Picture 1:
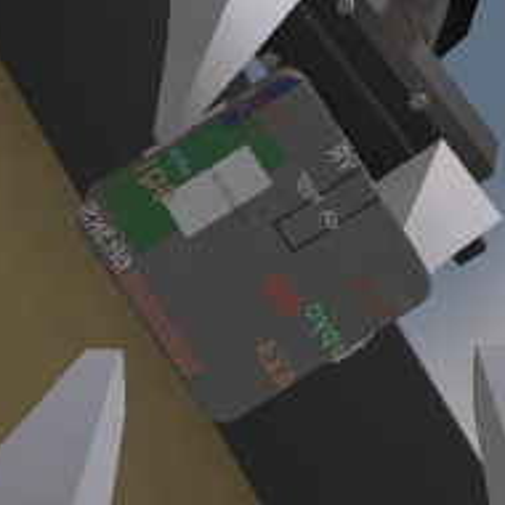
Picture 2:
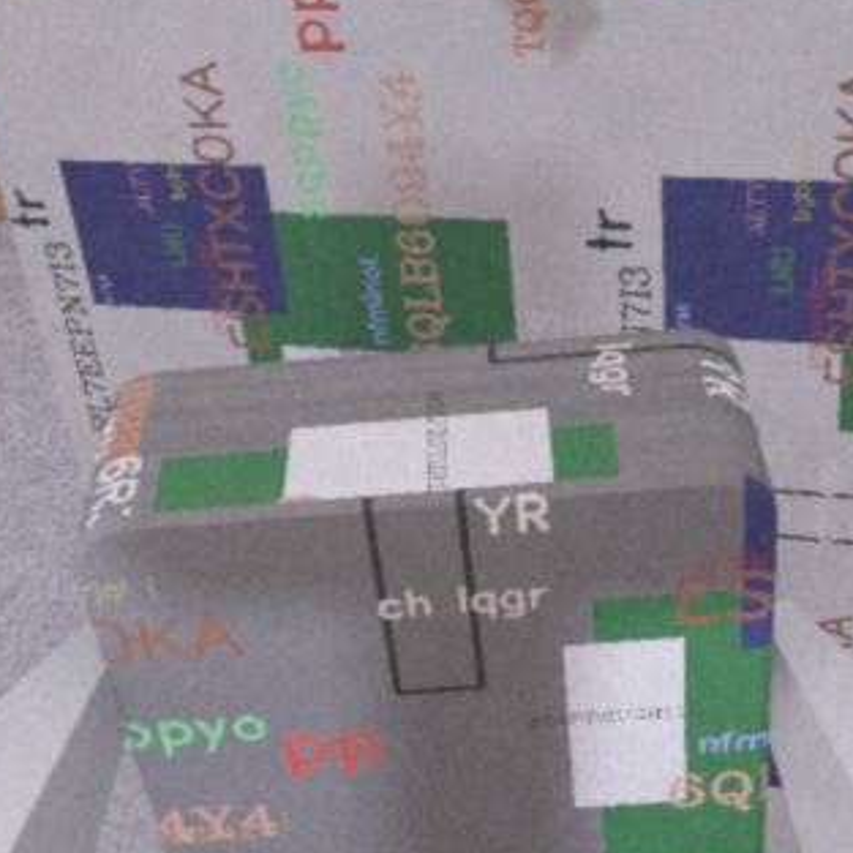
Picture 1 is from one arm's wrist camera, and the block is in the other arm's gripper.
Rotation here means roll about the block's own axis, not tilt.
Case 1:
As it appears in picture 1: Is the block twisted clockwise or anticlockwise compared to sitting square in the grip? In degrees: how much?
clockwise, 5°
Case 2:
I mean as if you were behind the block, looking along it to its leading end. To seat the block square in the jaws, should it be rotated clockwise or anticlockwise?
clockwise
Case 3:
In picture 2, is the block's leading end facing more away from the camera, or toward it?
away
